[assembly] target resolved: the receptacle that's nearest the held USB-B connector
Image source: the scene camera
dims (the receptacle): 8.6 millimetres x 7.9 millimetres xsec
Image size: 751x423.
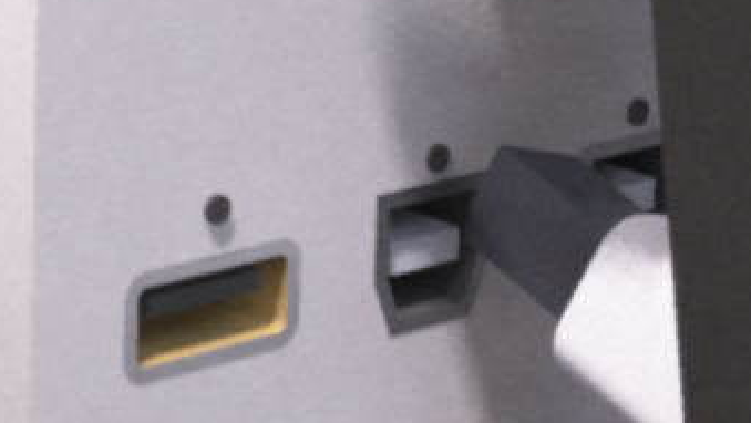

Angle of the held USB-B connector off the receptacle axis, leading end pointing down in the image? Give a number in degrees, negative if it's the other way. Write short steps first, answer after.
Leading end at [513, 194]
10 mm back along its center line: [607, 273]
If it were straight, that would be at [621, 229]
The difference has a component of 46.2 px down in the image
At about 15.28 px/mm, that's 46.2 / 15.28 = 3.0 mm
Its back end leans asin(3.0 / 10) = 17° that way, so its leading end points up in the image
Answer: -17
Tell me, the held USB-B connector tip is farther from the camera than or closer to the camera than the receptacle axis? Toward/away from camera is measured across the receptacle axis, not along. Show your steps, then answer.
Leading end at [513, 194], receptacle at [432, 254]
Gap along the axis ≈ 3.6 mm
Pushed straight in, it lands at [475, 182]
Its miss has a component of 18.5 px farther from the camera
Scale that way ≈ 9.97 px/mm
Offset = 18.5 / 9.97 = 1.9 mm
Answer: farther
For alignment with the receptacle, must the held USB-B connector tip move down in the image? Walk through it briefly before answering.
Leading end at [513, 194], receptacle at [432, 254]
Gap along the axis ≈ 3.6 mm
Pushed straight in, it lands at [475, 182]
Its miss has a component of 81.4 px up in the image
Scale that way ≈ 14.8 px/mm
Offset = 81.4 / 14.8 = 5.5 mm
Answer: yes
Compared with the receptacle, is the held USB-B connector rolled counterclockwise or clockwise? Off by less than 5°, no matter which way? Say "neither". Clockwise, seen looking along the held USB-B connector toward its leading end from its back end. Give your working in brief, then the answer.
Across its leading end, its midline runs from [489, 240] to [537, 148]
Matched to the receptacle, that would run from [499, 240] to [526, 148]
So it's rolled about 16° clockwise
Answer: clockwise
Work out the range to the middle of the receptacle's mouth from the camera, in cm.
26.7 cm
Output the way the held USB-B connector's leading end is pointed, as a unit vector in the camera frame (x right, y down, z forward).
[-0.59, -0.47, 0.65]
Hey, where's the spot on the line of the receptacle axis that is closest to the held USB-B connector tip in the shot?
[469, 267]
